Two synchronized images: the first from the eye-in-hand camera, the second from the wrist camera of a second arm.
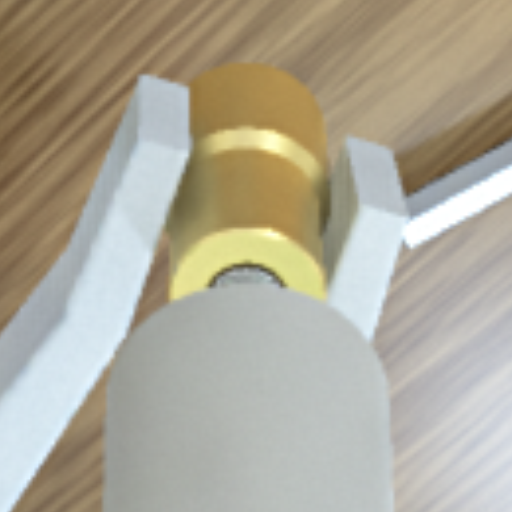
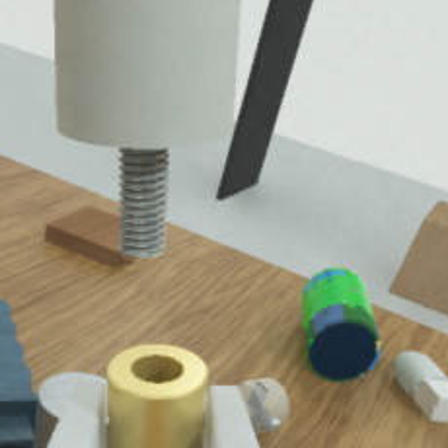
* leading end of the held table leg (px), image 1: [246, 300]
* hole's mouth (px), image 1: [246, 299]
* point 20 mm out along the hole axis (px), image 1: [247, 400]
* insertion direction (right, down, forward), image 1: [0.00, -0.49, 0.87]
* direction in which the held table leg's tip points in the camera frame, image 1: [0.00, -0.49, 0.87]
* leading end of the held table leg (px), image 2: [142, 250]
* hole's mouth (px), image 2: [157, 368]
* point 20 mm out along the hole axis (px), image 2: [161, 257]
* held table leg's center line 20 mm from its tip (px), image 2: [144, 119]
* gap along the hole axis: 17.3 mm
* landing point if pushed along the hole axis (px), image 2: [140, 340]
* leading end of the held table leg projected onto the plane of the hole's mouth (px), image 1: [245, 218]
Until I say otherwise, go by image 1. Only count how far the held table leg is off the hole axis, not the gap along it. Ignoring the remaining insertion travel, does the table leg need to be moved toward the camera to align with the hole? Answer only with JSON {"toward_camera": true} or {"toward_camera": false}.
{"toward_camera": false}
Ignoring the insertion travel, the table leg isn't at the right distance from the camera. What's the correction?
Move it farther from the camera.
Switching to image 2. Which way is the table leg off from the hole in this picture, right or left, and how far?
Left, 3.2 mm
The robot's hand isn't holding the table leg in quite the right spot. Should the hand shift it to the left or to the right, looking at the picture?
It should shift it to the right.
